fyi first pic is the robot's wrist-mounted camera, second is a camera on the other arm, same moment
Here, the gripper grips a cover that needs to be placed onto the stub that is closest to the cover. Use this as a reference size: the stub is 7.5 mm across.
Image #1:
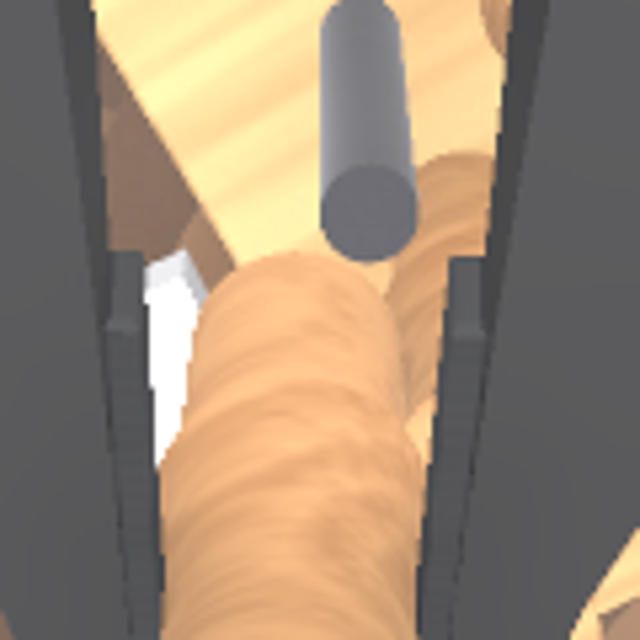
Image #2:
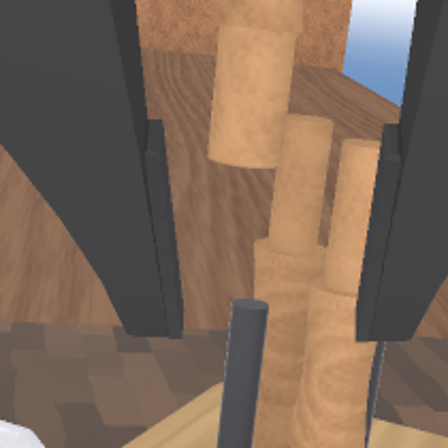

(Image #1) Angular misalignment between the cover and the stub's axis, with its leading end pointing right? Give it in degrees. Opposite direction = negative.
0
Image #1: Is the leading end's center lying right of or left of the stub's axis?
left
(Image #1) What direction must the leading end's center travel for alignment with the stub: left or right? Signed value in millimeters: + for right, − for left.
+5.3
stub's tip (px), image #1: [369, 214]
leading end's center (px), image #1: [294, 354]
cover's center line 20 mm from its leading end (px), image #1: [292, 483]
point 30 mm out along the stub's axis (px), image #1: [377, 367]
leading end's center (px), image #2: [244, 161]
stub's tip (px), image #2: [250, 303]
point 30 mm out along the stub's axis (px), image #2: [268, 151]
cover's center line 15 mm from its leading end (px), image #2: [253, 77]
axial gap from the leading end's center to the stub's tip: 28.1 mm
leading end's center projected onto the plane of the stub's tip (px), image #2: [228, 305]
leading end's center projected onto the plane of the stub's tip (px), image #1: [297, 212]
